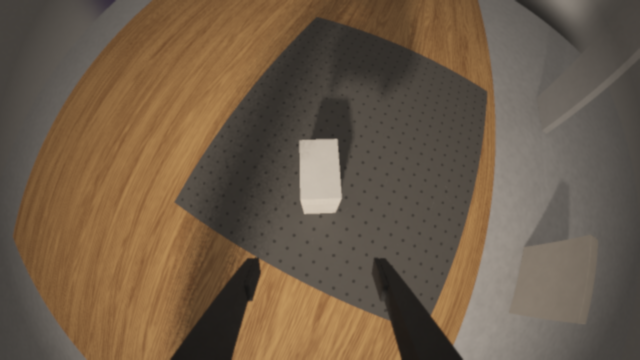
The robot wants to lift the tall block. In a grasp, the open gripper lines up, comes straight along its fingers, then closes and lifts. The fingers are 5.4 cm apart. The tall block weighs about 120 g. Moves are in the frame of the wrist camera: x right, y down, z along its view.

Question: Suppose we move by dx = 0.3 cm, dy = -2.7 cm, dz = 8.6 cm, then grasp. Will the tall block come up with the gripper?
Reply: No.

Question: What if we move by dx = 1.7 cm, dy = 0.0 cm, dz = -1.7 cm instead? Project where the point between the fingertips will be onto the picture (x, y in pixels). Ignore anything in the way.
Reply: (356, 280)

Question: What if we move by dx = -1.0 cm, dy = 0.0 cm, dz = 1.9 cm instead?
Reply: (298, 254)
